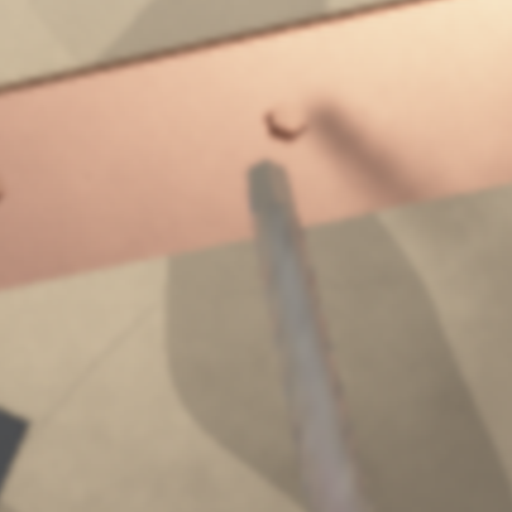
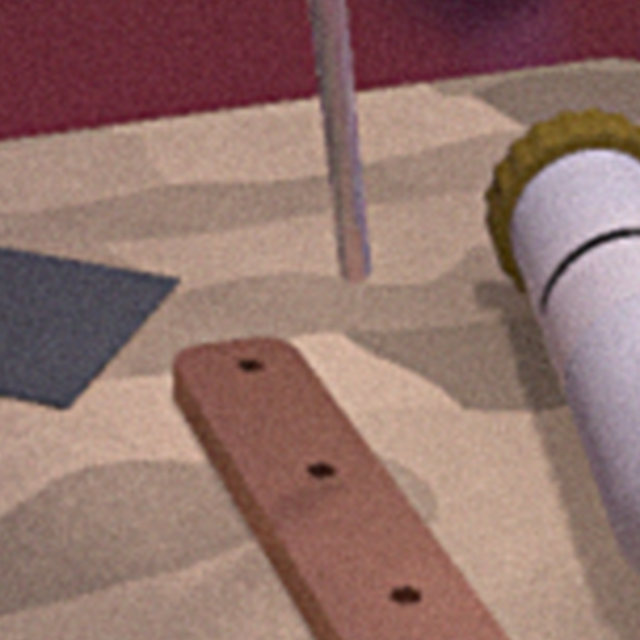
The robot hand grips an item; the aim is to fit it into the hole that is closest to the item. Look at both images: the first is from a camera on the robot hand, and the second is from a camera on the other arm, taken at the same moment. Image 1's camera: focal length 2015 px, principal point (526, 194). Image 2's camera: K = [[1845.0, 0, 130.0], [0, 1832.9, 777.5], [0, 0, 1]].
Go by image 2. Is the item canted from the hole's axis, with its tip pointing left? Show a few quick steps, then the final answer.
Tip at (356, 275)
30 mm back along its center line: (336, 92)
If it were straight, that would be at (373, 66)
The difference has a component of 34.4 px left
At about 7.55 px/mm, that's 34.4 / 7.55 = 4.6 mm
Its back end leans asin(4.6 / 30) = 9° that way, so its tip points right
Answer: No
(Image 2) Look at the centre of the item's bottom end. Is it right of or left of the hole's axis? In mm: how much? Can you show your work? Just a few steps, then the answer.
Tip at (356, 275), hole at (321, 470)
Gap along the axis ≈ 33.7 mm
Pushed straight in, it lands at (339, 475)
Its miss has a component of 18.7 px right
Scale that way ≈ 6.4 px/mm
Offset = 18.7 / 6.4 = 2.9 mm
Answer: Right, 2.9 mm
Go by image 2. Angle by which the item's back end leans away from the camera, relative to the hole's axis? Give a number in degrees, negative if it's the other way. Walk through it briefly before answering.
If it were straight, the item would be seen about 65° from end-on
It's seen about 52° from end-on
Its back end leans 65 - 52 = 13° closer to the camera, so its tip points farther from the camera
Answer: -13
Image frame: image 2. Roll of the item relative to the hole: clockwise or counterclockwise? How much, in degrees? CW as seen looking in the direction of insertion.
Can't tell exactly from this view: somewhere between 26 degrees clockwise and 2 degrees counterclockwise. I'd look again from closer, or from another side.
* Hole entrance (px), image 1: (285, 122)
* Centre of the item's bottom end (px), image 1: (265, 177)
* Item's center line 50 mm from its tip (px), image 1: (329, 464)
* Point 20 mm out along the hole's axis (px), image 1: (265, 168)
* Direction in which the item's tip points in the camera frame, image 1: [-0.21, -0.44, 0.87]
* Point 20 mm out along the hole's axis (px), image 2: (329, 355)
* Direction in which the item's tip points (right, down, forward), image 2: [0.18, 0.59, 0.79]
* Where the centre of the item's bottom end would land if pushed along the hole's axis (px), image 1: (299, 99)
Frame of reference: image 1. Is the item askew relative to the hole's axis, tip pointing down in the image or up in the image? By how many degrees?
Up, 11 degrees
